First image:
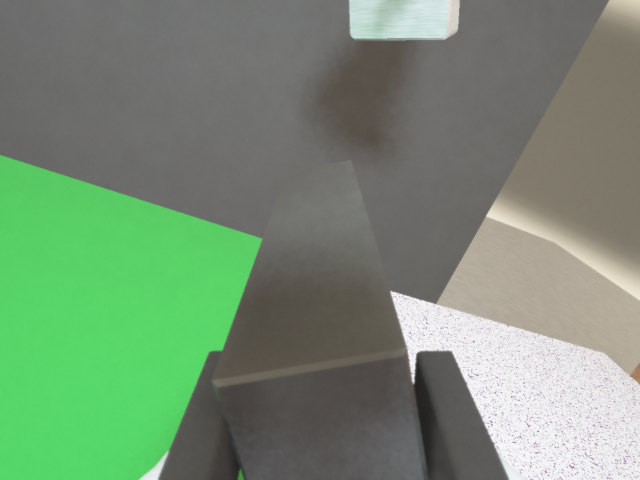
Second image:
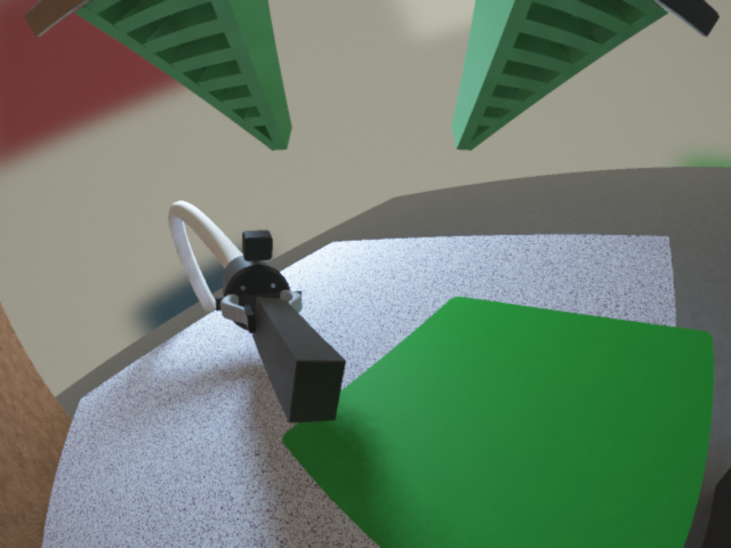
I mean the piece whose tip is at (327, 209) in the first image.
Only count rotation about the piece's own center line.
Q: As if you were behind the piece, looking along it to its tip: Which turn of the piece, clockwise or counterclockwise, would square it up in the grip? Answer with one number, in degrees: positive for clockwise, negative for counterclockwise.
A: +11.1
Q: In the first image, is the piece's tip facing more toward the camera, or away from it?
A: Away
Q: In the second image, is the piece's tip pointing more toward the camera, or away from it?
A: Toward
